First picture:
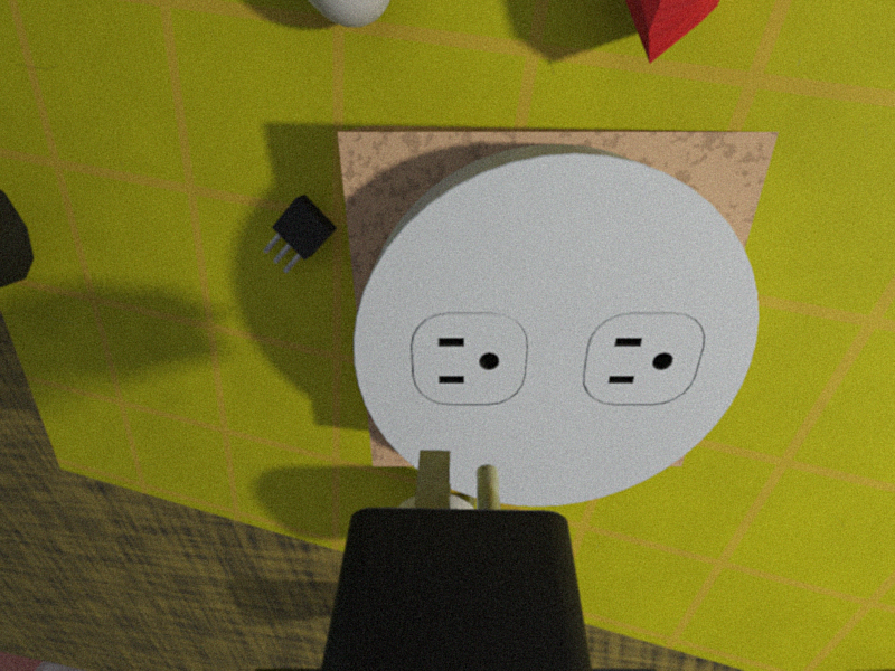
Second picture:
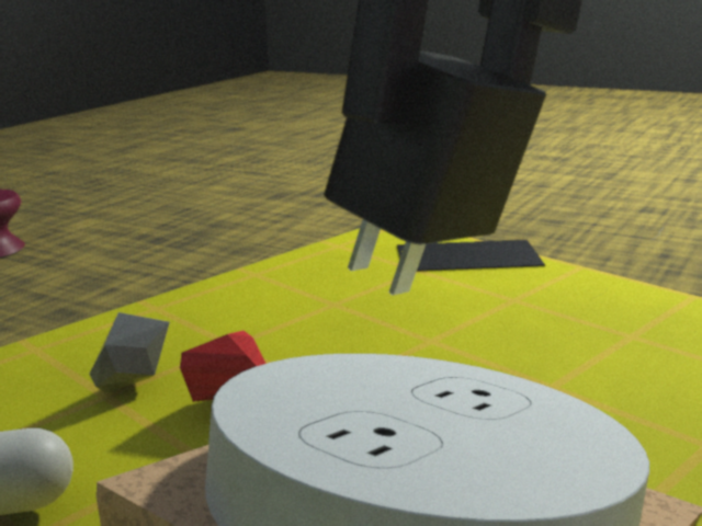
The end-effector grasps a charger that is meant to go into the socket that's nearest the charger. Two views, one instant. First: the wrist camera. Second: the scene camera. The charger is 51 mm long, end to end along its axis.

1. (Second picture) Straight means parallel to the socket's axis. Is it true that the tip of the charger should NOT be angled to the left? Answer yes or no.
yes
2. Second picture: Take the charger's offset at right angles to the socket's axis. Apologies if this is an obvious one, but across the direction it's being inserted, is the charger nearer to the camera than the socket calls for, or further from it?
nearer
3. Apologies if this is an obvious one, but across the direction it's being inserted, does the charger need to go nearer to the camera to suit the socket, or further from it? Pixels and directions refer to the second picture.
further
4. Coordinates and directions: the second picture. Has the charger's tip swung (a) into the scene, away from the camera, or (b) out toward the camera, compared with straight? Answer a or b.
a
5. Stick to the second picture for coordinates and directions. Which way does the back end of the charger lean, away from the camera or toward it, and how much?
Toward the camera, 9 degrees.
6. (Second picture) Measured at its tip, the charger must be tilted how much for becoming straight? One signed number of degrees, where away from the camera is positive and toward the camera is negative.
-9°
